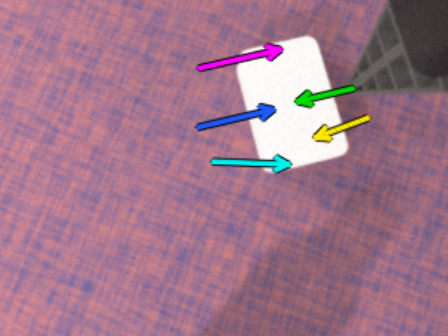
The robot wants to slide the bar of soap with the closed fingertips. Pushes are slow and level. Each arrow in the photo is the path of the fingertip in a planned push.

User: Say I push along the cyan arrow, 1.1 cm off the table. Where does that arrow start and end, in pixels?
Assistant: From [213, 161] to [288, 164]

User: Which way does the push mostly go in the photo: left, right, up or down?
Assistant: right

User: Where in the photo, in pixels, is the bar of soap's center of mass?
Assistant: [288, 105]

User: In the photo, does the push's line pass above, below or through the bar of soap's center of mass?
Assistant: Below it

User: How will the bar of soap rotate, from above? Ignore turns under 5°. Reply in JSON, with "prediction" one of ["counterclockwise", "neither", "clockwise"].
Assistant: {"prediction": "counterclockwise"}
